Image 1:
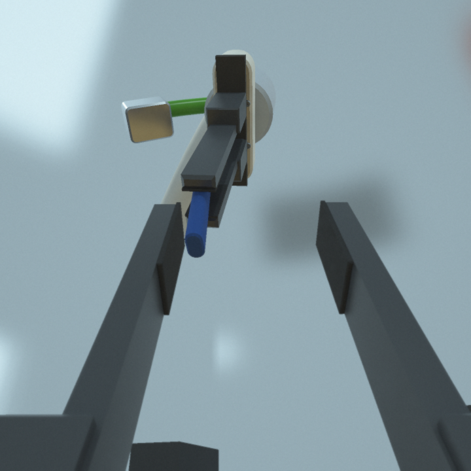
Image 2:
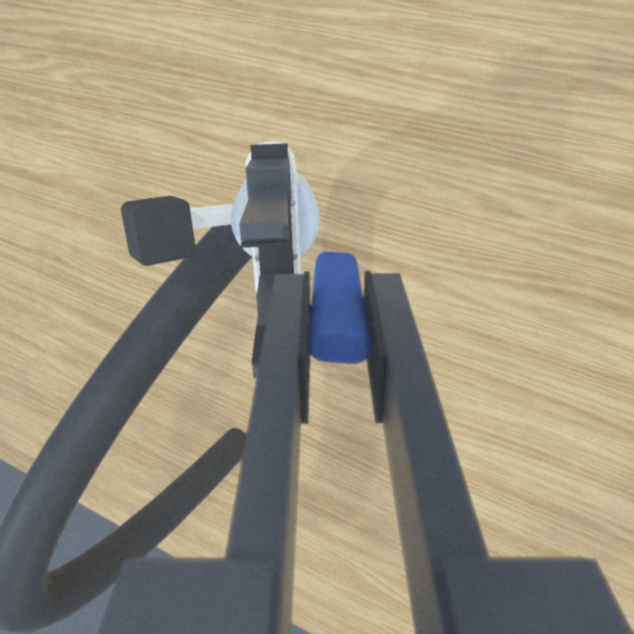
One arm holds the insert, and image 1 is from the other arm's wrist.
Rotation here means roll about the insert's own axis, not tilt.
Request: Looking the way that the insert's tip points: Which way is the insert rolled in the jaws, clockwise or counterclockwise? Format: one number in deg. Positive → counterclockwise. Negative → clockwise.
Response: -5

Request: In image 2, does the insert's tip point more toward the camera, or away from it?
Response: Away

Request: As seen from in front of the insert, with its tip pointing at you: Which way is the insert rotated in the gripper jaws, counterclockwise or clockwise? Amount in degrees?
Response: Counterclockwise, 5°

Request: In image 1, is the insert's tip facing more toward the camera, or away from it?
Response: Toward

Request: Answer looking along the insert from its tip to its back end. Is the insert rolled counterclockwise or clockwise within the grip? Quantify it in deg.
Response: Counterclockwise, 5°
